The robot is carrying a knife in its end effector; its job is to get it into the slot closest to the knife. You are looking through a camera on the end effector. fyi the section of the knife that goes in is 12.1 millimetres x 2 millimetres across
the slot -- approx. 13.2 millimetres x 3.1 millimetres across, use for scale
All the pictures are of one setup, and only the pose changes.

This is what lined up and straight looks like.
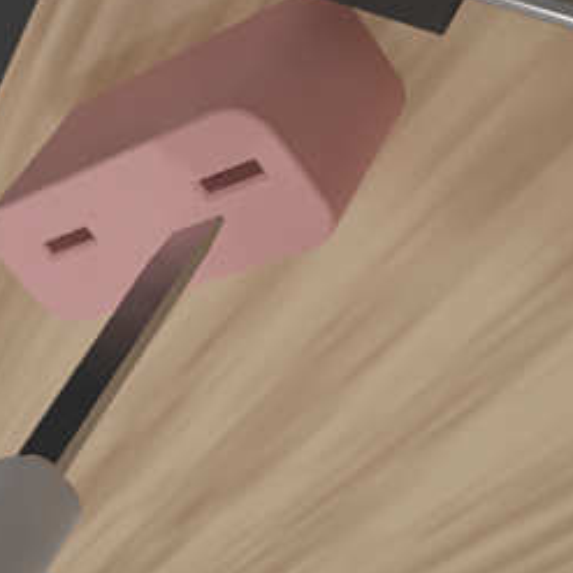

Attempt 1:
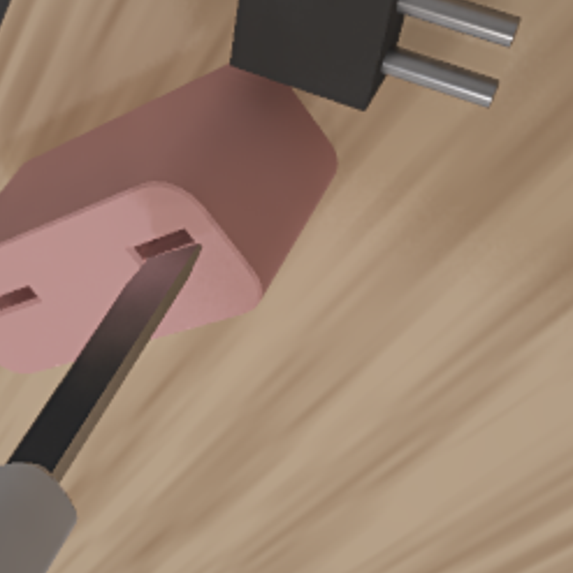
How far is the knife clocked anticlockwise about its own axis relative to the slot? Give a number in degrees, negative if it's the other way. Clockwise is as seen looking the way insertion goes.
-5
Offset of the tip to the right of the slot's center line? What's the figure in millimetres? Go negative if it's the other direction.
2
